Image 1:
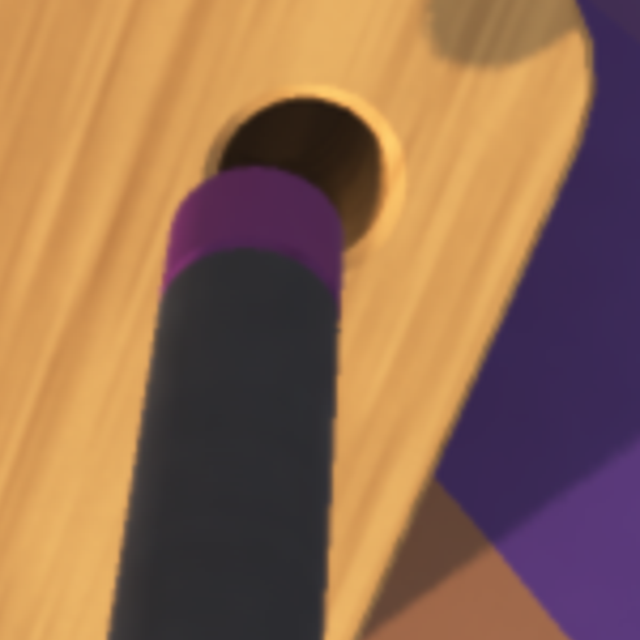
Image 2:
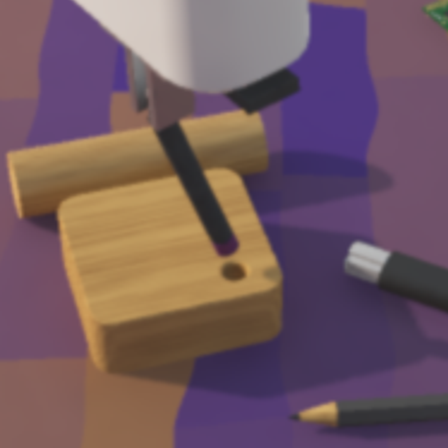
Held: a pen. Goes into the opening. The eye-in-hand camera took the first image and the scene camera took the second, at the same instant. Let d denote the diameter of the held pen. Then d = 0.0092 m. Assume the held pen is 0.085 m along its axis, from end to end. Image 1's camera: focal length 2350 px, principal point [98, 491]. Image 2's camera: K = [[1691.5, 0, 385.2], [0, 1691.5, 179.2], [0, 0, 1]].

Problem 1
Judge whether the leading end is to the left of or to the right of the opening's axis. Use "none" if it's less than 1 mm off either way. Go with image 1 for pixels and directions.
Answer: left
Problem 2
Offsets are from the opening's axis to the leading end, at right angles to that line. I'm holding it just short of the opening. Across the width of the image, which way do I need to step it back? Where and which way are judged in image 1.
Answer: To the right.
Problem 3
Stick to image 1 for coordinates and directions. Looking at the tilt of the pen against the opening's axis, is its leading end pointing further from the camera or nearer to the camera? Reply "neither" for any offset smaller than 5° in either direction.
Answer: nearer
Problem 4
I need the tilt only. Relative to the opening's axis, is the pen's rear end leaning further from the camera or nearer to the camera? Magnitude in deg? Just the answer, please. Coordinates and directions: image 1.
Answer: 15° further
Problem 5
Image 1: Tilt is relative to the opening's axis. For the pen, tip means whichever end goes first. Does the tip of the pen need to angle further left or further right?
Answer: Further left
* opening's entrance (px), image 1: [303, 185]
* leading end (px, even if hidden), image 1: [257, 232]
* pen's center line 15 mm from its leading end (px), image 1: [240, 403]
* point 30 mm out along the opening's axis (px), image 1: [356, 360]
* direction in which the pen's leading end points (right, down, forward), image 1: [0.11, -0.63, 0.77]
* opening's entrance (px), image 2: [234, 270]
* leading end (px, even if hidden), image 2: [228, 249]
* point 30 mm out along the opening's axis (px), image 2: [233, 210]
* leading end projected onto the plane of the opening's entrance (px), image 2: [229, 266]
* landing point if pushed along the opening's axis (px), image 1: [248, 190]
